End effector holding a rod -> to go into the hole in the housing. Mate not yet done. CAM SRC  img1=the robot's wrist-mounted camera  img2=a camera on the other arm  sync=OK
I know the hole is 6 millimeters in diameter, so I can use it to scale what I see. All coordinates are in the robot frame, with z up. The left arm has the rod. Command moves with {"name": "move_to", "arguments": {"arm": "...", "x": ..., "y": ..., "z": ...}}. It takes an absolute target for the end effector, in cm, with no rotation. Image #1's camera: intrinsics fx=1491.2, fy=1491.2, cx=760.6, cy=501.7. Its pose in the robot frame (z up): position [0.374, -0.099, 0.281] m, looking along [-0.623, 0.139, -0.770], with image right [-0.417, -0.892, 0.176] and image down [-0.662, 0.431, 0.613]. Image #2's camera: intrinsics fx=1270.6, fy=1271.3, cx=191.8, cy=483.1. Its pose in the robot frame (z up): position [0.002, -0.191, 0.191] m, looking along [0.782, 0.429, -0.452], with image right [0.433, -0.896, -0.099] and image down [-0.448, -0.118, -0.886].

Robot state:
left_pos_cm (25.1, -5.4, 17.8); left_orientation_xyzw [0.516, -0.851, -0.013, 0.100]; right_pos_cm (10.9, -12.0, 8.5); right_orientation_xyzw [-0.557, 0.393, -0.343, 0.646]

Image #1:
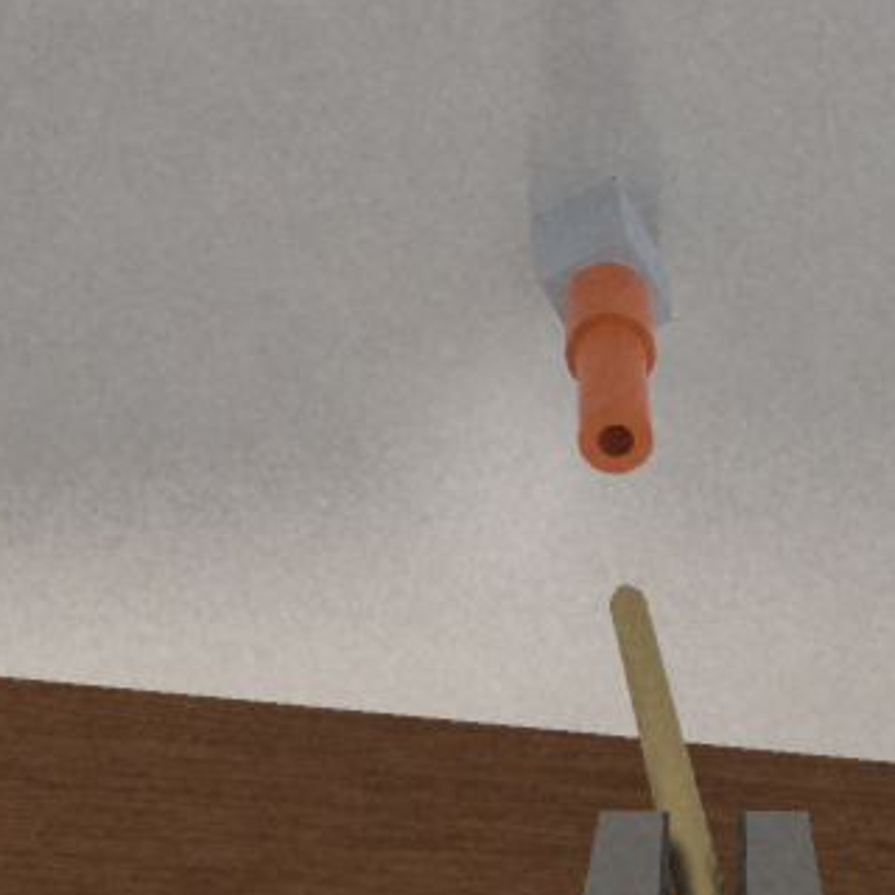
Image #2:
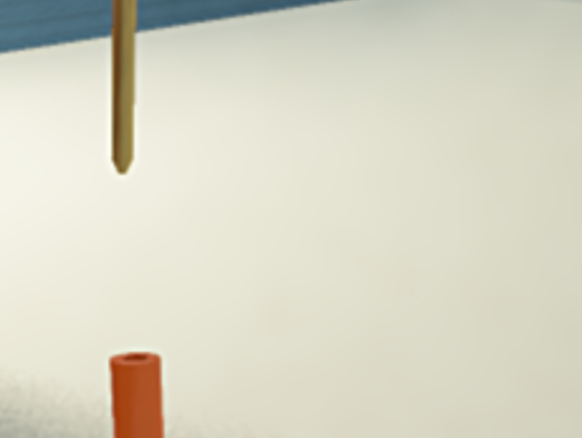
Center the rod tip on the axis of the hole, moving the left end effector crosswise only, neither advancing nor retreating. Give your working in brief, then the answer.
Now at (25.1, -5.4, 17.8)
Move by (0.1, 0.0, 0.0)
x: 25.1 + 0.1 = 25.2
y: -5.4 + 0.0 = -5.4
z: 17.8 + 0.0 = 17.8
Final answer: {"name": "move_to", "arguments": {"arm": "left", "x": 25.2, "y": -5.4, "z": 17.8}}

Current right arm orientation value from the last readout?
[-0.557, 0.393, -0.343, 0.646]

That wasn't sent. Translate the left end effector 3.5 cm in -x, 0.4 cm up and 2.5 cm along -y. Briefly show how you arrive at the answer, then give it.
Now at (25.1, -5.4, 17.8)
Move by (-3.5, -2.5, 0.4)
x: 25.1 - 3.5 = 21.6
y: -5.4 - 2.5 = -7.9
z: 17.8 + 0.4 = 18.2
Final answer: {"name": "move_to", "arguments": {"arm": "left", "x": 21.6, "y": -7.9, "z": 18.2}}
